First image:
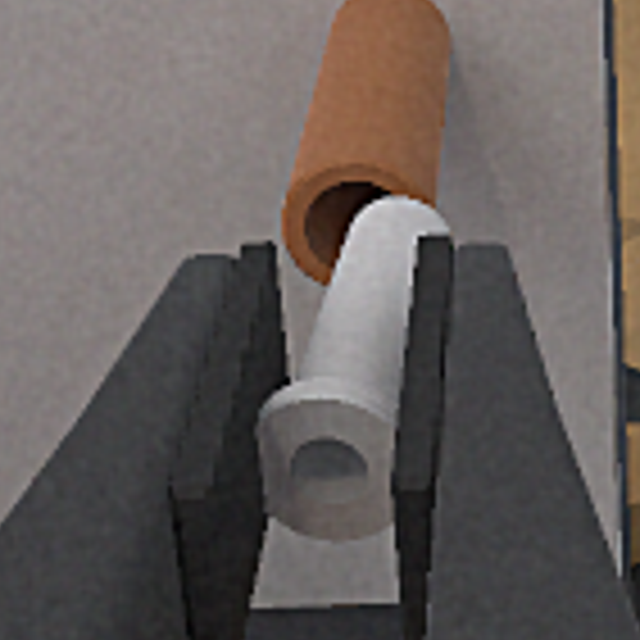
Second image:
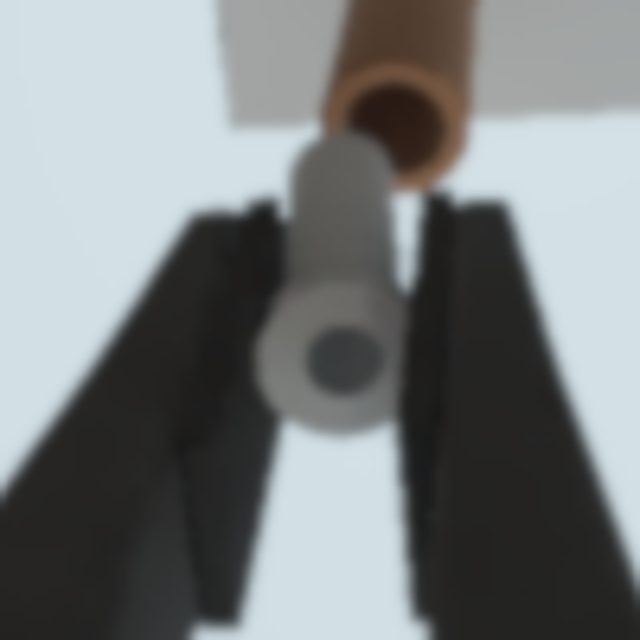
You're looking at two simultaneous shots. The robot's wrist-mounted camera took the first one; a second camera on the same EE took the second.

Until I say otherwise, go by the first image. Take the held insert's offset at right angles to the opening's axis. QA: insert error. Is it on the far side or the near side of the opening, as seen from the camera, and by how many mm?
Near side, 1.9 mm

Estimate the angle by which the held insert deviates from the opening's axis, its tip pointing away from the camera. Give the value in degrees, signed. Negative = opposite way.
-4

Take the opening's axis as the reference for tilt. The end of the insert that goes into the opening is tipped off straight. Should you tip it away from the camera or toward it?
away

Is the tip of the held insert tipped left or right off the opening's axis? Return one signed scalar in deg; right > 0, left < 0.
5

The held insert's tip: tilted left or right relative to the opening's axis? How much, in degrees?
right, 5°
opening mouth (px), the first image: (356, 228)
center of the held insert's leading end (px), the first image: (400, 243)
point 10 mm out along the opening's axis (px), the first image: (344, 300)
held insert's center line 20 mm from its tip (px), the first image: (344, 423)
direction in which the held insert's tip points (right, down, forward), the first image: [0.10, -0.40, 0.91]
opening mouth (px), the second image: (394, 129)
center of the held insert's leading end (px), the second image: (340, 180)
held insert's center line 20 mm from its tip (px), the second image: (343, 323)
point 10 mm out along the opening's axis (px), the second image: (384, 196)
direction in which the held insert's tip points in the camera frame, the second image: [-0.10, -0.31, 0.95]
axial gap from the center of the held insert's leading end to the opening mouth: 5.0 mm
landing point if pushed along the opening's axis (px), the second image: (347, 147)
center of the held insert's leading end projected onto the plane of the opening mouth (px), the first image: (405, 210)
